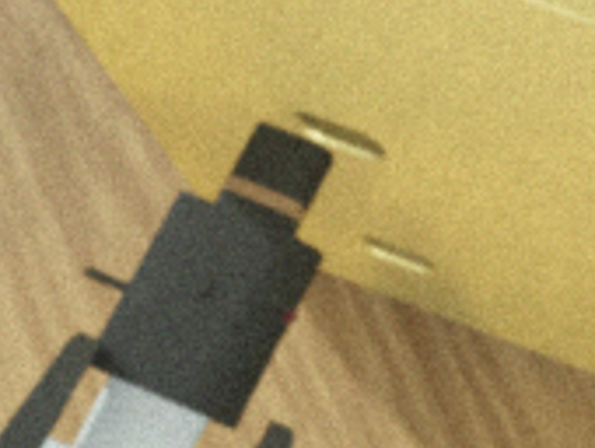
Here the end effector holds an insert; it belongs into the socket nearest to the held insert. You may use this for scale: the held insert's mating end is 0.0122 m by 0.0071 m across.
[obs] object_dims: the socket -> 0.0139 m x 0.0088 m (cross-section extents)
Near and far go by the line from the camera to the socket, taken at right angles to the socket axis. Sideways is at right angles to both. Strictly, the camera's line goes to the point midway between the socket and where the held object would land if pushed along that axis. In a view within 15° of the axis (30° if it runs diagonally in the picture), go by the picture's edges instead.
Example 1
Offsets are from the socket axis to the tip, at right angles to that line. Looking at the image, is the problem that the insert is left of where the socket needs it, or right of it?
It's left of it.

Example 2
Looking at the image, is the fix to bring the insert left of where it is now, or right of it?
The fix is to bring it right.

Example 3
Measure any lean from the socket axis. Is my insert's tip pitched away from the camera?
No.

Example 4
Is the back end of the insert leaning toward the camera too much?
No

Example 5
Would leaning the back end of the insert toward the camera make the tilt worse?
No
